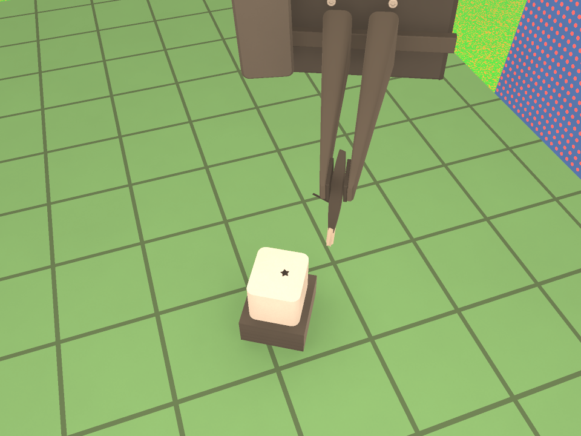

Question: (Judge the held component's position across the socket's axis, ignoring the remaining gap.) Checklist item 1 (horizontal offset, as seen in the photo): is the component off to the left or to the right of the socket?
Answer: Right
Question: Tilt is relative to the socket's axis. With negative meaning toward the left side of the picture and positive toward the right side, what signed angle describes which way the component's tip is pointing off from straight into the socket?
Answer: -2°
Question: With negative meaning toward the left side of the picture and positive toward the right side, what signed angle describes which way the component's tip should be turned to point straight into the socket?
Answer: +2°
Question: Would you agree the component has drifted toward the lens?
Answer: No
